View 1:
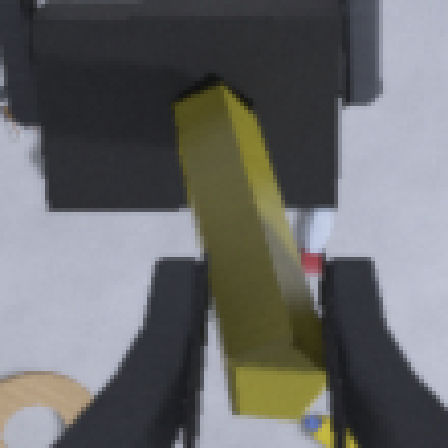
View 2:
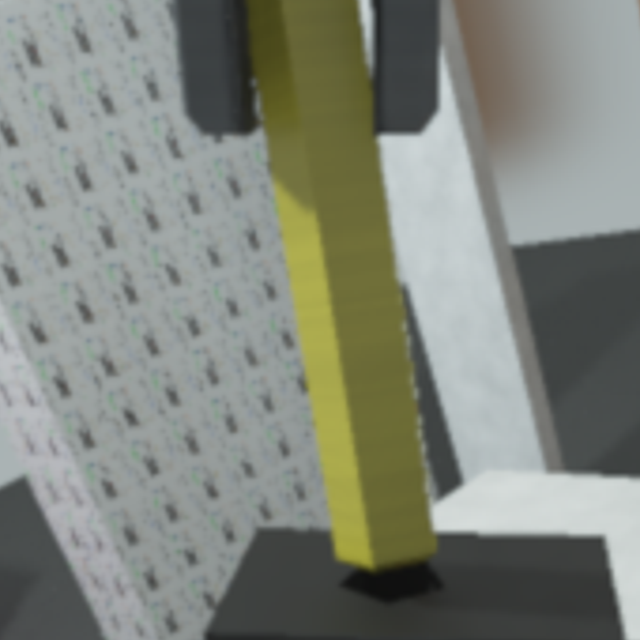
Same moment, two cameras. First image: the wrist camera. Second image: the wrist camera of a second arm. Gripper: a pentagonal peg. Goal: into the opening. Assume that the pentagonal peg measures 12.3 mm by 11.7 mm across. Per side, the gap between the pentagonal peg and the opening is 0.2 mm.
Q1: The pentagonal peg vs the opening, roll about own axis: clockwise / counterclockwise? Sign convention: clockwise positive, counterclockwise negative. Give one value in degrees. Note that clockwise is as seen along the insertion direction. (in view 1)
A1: 14

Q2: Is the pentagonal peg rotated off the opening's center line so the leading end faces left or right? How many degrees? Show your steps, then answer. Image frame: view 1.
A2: Leading end at (210, 121)
50 mm back along its center line: (260, 316)
If it were straight, that would be at (194, 256)
The difference has a component of 75.0 px right
At about 8.9 px/mm, that's 75.0 / 8.9 = 8.4 mm
Its back end leans asin(8.4 / 50) = 10° that way, so its leading end points left
Answer: 10° left

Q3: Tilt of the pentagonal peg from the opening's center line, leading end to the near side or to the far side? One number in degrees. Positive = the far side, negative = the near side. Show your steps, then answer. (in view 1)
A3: Leading end at (210, 121)
50 mm back along its center line: (260, 316)
If it were straight, that would be at (194, 256)
The difference has a component of 55.7 px to the far side
At about 8.07 px/mm, that's 55.7 / 8.07 = 6.9 mm
Its back end leans asin(6.9 / 50) = 8° that way, so its leading end points to the near side
Answer: -8

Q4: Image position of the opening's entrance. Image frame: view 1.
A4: (211, 115)

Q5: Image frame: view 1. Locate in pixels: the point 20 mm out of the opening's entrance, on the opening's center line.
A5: (206, 158)

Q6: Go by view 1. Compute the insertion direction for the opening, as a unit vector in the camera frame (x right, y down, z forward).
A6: [0.01, -0.43, 0.90]

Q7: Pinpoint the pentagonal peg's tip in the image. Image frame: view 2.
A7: (392, 557)

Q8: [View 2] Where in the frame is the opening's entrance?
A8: (393, 579)

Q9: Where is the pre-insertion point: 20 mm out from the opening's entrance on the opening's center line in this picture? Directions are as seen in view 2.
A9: (389, 412)

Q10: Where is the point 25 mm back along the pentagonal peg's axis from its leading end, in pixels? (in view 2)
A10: (358, 336)

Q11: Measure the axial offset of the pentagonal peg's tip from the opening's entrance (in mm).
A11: 2.8

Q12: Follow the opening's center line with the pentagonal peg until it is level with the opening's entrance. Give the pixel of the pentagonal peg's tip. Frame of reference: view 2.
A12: (393, 579)

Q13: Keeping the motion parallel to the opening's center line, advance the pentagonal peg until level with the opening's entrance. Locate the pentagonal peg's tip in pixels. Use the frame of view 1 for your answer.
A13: (211, 115)
